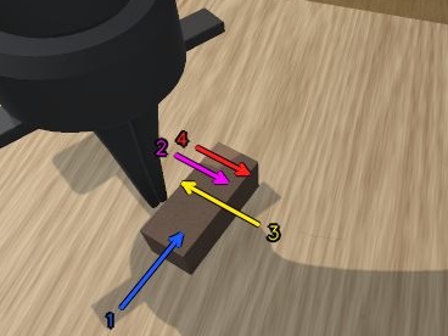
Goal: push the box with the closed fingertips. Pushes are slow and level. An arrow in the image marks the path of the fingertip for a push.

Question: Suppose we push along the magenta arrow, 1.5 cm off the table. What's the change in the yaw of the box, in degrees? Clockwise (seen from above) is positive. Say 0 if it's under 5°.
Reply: 29
